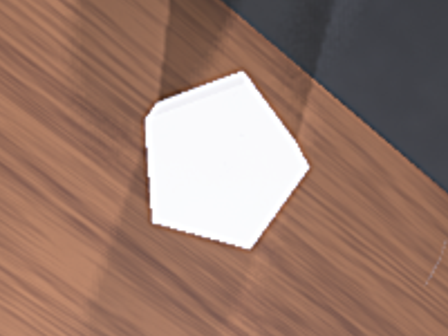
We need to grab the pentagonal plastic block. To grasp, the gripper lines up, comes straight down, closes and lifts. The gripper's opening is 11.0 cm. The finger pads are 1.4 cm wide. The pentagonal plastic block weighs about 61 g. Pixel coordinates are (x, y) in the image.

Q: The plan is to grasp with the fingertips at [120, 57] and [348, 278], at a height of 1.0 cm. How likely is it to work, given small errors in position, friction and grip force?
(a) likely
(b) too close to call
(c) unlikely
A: a
